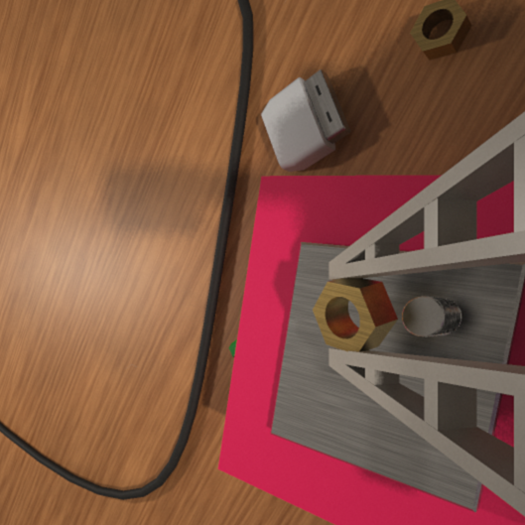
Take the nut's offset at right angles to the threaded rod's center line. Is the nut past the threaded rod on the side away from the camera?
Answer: Yes
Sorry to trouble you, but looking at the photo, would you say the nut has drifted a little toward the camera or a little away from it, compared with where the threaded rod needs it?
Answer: away
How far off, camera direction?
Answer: 11.8 mm too far from the camera.
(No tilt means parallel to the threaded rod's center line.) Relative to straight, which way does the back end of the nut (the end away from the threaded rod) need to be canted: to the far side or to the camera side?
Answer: Camera side
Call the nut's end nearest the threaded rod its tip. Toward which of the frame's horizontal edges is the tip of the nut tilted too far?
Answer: Toward the top edge
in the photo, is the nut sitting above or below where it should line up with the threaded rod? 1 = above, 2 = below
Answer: 1
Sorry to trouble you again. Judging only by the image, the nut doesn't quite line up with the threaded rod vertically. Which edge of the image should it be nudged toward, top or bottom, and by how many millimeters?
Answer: Bottom, 1.1 mm
